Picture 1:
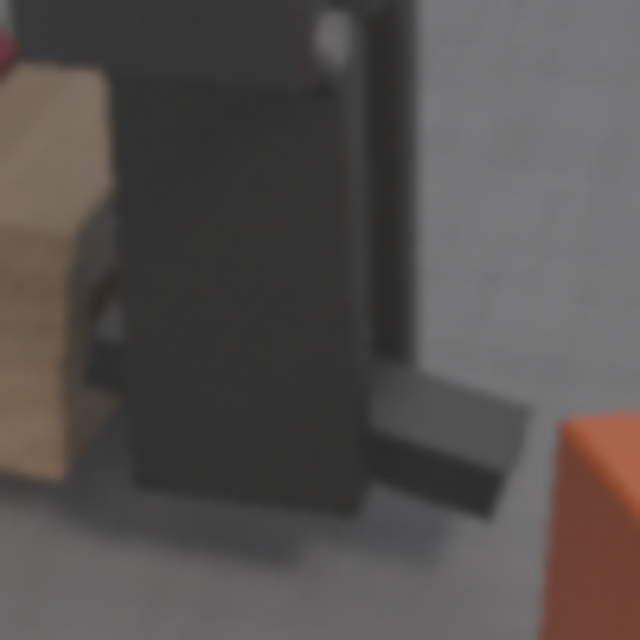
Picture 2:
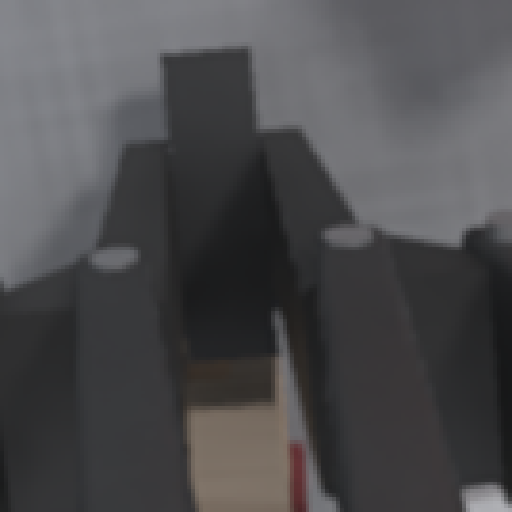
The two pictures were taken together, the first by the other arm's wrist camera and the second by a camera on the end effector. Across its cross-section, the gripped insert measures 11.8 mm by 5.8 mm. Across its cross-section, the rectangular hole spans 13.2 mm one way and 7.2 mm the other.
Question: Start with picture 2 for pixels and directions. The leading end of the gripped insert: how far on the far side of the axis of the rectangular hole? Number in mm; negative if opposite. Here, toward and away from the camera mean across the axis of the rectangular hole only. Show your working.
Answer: Picture 2: tip at (234, 355), rectangular hole at (180, 372)
Picture 1: tip at (106, 328), rectangular hole at (111, 297)
Let g be the gap along the axis, d the offset away from picture 2's camera, and s the offset to the right in picture 2
s ≈ 7.2 mm
In picture 2 it looks 1.5 mm out along the axis: 0.93 g + 0.36 d - 0.01 s = 1.5
In picture 1 it looks 3.0 mm across the axis (down is positive): 0.85 d + 0.52 s = 3.0
Solving: g = 2.0 mm, d = -0.9 mm
So: -0.9
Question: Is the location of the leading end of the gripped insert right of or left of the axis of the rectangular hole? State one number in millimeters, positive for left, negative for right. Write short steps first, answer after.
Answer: Tip at (234, 355), rectangular hole at (180, 372)
Gap along the axis ≈ 2.0 mm
Pushed straight in, it lands at (235, 369)
Its miss has a component of 54.9 px right
Scale that way ≈ 7.64 px/mm
Offset = 54.9 / 7.64 = 7.2 mm
So: -7.2
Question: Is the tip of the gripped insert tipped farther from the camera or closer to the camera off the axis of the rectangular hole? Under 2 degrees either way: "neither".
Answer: Closer
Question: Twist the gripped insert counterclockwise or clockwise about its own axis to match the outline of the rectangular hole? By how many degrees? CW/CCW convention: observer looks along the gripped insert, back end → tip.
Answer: Clockwise, 4 degrees
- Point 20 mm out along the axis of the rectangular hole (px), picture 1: (310, 332)
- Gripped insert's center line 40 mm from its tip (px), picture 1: (511, 464)
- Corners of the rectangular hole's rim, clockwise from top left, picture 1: (134, 236), (131, 303), (87, 359), (90, 290)
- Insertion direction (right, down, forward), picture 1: [-0.95, -0.15, 0.27]
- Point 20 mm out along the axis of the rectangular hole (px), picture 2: (165, 225)
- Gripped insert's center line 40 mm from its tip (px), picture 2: (205, 51)
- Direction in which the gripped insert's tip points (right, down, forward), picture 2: [0.09, 0.99, -0.06]
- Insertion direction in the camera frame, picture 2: [0.10, 0.99, 0.10]
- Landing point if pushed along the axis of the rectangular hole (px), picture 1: (86, 325)
